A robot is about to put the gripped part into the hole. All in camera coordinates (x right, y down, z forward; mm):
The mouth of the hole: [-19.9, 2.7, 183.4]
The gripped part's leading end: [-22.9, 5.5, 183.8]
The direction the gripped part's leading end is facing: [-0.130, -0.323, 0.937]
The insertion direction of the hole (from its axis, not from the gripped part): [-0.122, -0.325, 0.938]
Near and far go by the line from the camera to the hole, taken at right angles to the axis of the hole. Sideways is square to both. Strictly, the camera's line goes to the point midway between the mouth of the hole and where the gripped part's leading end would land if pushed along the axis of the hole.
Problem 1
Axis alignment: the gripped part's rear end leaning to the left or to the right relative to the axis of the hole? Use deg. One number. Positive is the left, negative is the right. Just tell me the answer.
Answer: -0.5
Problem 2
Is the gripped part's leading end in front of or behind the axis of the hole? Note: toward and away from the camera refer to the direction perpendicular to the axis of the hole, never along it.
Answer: behind
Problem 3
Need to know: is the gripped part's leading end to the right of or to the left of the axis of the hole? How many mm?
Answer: left, 3 mm
